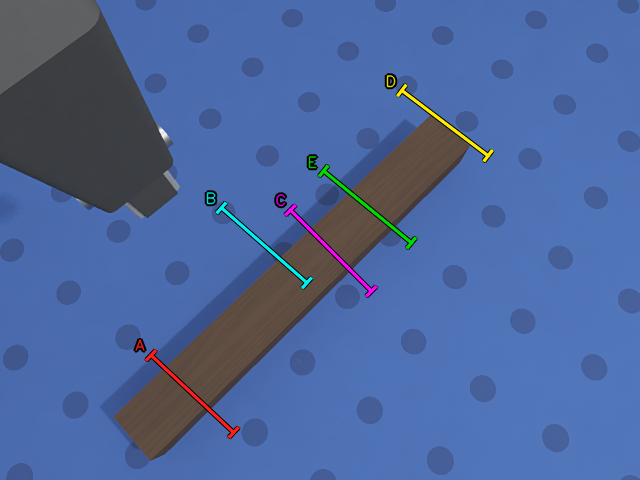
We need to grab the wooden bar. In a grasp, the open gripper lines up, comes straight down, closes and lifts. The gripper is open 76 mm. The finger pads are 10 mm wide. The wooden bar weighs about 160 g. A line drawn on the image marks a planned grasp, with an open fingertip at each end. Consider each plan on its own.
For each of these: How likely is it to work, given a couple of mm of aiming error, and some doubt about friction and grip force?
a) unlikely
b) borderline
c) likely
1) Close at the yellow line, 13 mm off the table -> a
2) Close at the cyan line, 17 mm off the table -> a
